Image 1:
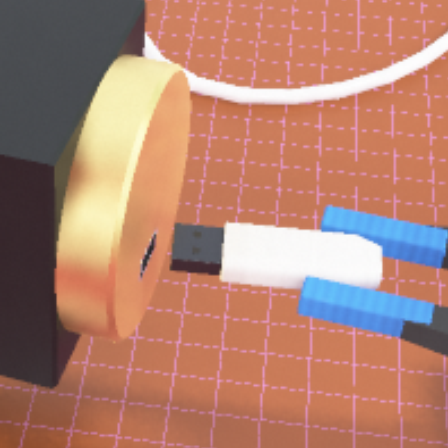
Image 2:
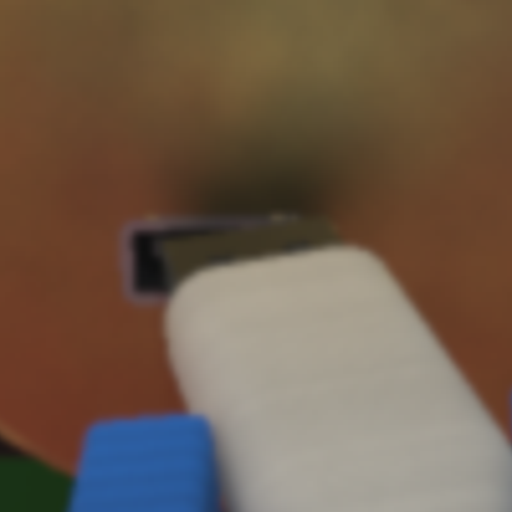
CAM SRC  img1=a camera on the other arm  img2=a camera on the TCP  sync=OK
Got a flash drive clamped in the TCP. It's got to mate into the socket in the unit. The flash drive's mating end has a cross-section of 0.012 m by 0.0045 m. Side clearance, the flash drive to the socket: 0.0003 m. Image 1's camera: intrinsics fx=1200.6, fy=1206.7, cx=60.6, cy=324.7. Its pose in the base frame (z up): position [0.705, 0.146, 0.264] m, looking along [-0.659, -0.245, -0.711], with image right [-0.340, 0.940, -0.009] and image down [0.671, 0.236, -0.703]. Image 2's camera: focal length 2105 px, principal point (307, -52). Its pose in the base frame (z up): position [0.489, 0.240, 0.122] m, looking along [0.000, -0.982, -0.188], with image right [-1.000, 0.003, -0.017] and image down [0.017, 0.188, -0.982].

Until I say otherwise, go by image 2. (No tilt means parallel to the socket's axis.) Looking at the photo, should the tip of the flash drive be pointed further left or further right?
It should be pointed further right.
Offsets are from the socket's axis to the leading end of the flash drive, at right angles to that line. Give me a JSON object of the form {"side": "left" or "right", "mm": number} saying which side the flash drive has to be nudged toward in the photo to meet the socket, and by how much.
{"side": "left", "mm": 2.2}
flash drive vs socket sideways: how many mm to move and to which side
2.2 mm, left
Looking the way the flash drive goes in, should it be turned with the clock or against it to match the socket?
With it
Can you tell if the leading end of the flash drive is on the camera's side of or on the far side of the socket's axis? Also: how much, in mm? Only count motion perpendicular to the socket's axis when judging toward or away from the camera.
Camera's side, 2.3 mm
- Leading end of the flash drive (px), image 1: (172, 246)
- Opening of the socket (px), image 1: (148, 254)
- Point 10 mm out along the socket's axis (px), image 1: (188, 263)
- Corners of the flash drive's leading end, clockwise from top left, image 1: (174, 222), (173, 235), (169, 271), (170, 258)
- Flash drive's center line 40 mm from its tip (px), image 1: (340, 263)
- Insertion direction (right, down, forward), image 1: [-0.94, -0.23, 0.24]
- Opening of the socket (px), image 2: (216, 260)
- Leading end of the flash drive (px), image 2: (247, 256)
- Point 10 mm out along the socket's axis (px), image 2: (212, 308)
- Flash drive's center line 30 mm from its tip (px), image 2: (340, 431)
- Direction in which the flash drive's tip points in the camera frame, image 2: [-0.21, -0.20, 0.96]
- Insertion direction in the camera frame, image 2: [-0.01, -0.19, 0.98]
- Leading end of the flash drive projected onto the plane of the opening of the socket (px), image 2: (248, 233)
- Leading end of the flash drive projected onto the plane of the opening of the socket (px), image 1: (151, 241)
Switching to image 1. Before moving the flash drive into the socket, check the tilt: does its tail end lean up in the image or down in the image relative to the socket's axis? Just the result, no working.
Up
